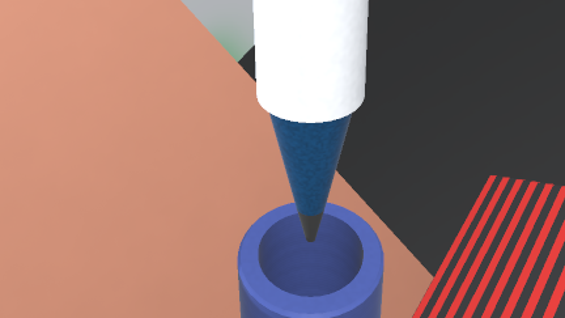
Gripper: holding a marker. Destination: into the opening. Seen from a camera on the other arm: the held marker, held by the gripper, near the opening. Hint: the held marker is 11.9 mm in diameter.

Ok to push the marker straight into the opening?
Yes. It's lined up and straight, so slide it straight in.
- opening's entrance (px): [310, 250]
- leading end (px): [310, 238]
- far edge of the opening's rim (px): [310, 212]
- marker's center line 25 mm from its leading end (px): [310, 58]
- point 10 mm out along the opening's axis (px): [310, 185]
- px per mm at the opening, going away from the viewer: 6.4
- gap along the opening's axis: 1.9 mm
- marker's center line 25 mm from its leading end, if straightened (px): [310, 58]
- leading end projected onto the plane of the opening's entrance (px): [310, 250]
